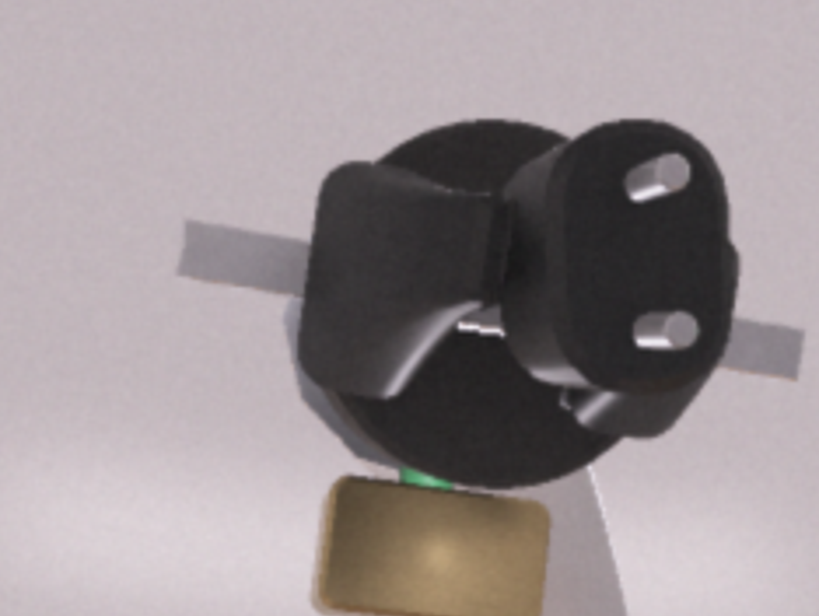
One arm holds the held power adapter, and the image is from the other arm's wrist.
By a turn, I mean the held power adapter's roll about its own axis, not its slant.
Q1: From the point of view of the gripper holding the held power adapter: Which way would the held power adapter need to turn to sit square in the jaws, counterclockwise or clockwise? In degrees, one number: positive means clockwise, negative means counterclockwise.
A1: -13
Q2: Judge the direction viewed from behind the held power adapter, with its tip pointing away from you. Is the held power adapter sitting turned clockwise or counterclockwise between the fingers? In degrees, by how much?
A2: clockwise, 13°
